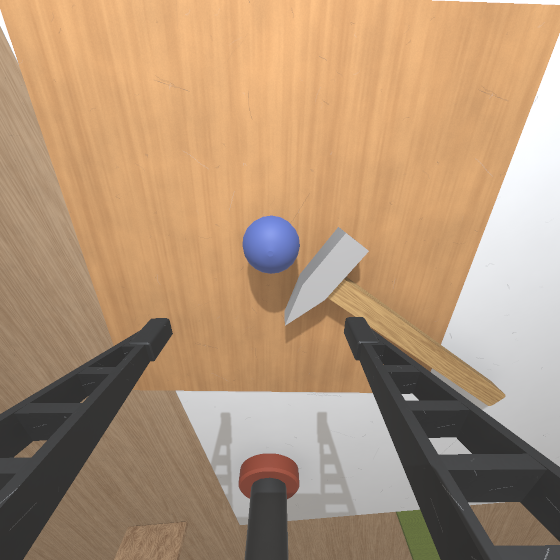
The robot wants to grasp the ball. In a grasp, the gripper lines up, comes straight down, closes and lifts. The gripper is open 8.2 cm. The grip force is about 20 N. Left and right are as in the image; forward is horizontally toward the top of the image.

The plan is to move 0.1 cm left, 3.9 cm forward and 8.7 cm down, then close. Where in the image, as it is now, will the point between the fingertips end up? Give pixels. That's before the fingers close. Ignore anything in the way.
(264, 215)

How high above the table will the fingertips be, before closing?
2.6 cm

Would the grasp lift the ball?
No

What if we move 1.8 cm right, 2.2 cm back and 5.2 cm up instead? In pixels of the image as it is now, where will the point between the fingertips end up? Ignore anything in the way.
(305, 484)

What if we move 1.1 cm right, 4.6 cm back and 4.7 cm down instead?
(280, 339)
